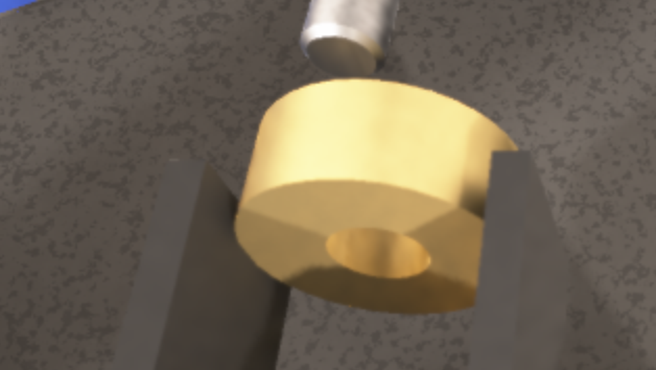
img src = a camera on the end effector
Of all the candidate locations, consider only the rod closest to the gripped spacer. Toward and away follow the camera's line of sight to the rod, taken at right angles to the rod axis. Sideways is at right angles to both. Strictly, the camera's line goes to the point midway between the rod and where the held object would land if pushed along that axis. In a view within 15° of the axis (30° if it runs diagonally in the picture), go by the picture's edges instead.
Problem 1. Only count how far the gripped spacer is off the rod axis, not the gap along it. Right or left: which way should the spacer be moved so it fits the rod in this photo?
left

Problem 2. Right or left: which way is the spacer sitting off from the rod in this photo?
right

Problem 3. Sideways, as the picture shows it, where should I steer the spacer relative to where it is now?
Further left
